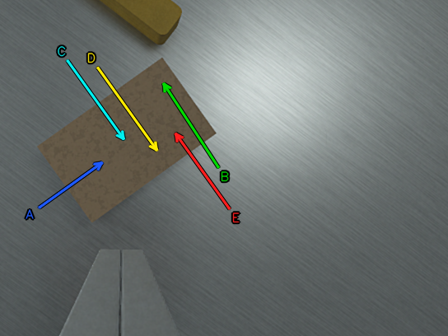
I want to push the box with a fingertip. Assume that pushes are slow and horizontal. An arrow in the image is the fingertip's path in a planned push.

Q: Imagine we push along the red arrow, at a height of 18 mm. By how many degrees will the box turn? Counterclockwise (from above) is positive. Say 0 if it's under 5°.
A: 18
